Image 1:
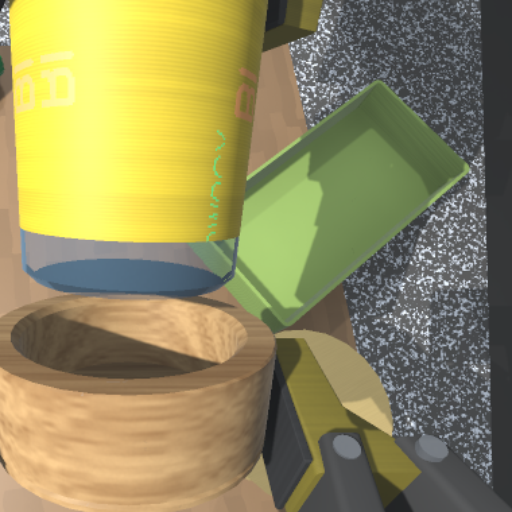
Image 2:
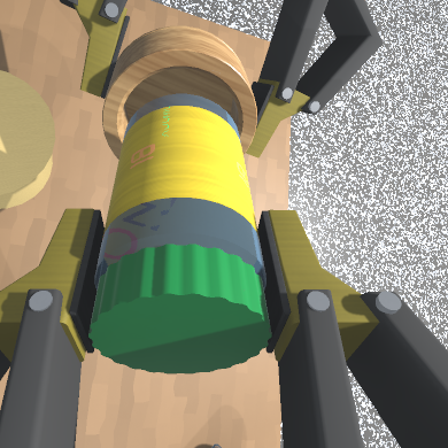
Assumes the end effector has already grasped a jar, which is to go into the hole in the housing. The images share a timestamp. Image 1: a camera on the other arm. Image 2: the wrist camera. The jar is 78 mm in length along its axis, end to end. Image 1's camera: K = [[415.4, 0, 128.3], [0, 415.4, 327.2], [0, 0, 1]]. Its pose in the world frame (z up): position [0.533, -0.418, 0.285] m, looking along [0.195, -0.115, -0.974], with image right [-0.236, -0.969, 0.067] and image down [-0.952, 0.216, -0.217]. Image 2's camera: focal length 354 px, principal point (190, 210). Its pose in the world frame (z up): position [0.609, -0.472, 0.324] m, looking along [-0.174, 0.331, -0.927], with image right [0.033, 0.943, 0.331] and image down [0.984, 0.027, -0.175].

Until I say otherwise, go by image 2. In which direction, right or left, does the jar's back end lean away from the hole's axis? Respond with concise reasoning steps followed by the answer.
Leading end at (182, 144)
50 mm back along its center line: (181, 247)
If it were straight, that would be at (188, 246)
The difference has a component of 7.1 px left
At about 3.51 px/mm, that's 7.1 / 3.51 = 2.0 mm
Its back end leans asin(2.0 / 50) = 2° that way, so its leading end points right
Answer: Left
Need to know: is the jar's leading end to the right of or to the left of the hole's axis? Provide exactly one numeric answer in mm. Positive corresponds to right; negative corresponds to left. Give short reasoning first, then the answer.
Leading end at (182, 144), hole at (180, 128)
Gap along the axis ≈ 11.6 mm
Pushed straight in, it lands at (181, 127)
Its miss has a component of 0.4 px right
Scale that way ≈ 2.46 px/mm
Offset = 0.4 / 2.46 = 0.2 mm
Answer: +0.2
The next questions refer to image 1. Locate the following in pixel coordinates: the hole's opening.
(128, 325)
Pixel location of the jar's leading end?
(128, 275)
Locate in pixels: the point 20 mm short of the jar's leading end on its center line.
(132, 174)
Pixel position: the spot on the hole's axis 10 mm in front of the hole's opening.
(128, 282)
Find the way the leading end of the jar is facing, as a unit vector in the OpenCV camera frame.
[-0.04, 0.94, 0.33]
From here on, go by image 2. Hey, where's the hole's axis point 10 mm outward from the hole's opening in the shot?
(181, 142)
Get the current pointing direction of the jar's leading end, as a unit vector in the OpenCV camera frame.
[-0.01, -0.72, 0.70]
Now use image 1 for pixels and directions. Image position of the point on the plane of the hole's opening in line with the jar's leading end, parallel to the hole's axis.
(128, 326)
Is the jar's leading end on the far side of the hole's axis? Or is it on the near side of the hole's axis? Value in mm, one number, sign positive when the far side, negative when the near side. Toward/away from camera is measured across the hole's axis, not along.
-0.2
